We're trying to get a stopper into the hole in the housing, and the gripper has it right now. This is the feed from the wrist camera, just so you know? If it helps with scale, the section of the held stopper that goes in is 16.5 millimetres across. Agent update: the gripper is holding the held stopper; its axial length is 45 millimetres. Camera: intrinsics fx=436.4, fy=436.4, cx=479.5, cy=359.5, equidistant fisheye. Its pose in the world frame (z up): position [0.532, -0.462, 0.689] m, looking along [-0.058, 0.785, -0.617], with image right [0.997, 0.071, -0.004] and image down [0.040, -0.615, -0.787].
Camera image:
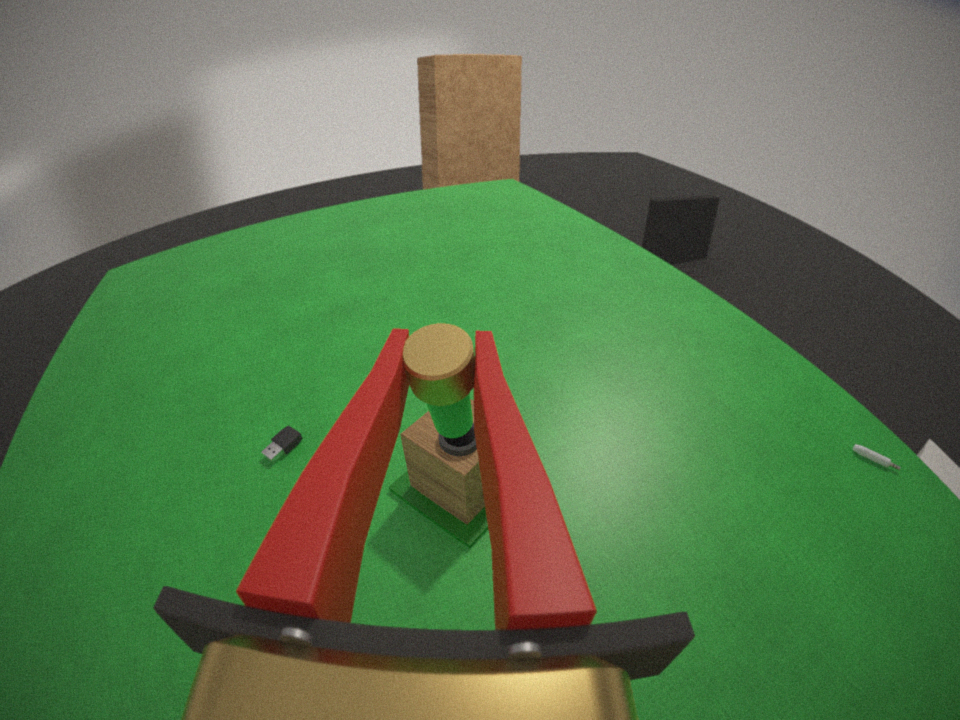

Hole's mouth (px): [459, 434]
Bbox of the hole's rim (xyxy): [443, 423, 475, 446]
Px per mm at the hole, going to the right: 1.9
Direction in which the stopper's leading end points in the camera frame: [0.07, 0.62, 0.78]
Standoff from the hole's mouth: 46 mm
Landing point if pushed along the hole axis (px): [458, 487]
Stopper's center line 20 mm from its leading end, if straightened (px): [450, 382]
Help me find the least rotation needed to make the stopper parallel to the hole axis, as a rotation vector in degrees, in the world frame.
[-14, 3, 0]
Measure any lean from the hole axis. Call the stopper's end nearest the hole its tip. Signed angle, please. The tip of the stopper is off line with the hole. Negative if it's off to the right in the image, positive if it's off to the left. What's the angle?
-5.1°
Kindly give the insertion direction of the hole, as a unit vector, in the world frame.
[0.00, 0.00, -1.00]
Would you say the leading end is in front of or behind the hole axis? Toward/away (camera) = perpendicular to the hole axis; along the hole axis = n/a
In front
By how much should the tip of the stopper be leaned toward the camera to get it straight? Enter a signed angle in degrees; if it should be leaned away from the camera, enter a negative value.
13.3°
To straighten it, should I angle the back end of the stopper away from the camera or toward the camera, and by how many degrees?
Away from the camera, 13.3 degrees
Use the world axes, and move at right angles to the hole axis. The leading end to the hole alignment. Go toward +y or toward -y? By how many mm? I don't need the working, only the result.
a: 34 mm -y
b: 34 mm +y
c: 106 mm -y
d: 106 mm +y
b
